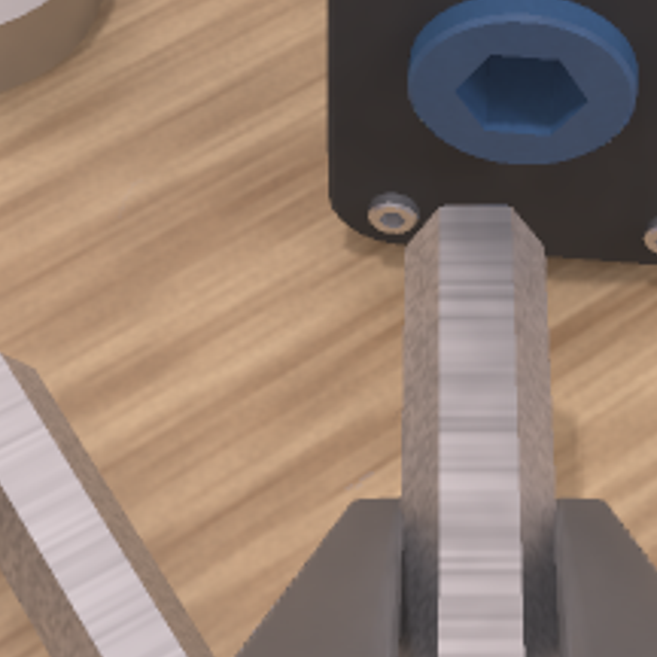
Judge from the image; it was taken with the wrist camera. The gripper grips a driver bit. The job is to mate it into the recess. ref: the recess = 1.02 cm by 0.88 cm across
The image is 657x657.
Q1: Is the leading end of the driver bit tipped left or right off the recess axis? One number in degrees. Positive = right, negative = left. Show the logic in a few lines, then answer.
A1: Leading end at (474, 241)
30 mm back along its center line: (479, 606)
If it were straight, that would be at (444, 628)
The difference has a component of 33.9 px right
At about 16.23 px/mm, that's 33.9 / 16.23 = 2.1 mm
Its tail end leans asin(2.1 / 30) = 4° that way, so its leading end points left
Final answer: -4

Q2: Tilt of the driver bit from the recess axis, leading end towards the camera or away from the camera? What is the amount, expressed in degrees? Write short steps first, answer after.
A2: If it were straight, the driver bit would be seen about 53° from end-on
It's seen about 48° from end-on
Its tail end leans 53 - 48 = 5° towards the camera, so its leading end points away from the camera
Final answer: 5 deg away

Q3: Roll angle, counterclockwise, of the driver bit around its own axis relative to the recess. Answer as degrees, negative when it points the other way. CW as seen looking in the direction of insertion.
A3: +3

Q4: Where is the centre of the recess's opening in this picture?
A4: (521, 96)

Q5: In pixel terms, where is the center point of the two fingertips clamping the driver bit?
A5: (478, 526)

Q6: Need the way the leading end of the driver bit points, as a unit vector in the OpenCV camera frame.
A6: [-0.01, -0.70, 0.71]

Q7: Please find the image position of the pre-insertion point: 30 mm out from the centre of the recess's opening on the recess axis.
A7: (498, 439)

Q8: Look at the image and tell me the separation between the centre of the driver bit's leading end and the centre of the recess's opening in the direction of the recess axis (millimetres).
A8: 13.9

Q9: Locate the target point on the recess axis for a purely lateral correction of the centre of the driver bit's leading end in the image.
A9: (511, 244)

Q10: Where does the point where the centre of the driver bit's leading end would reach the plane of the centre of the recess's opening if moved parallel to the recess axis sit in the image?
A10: (486, 92)
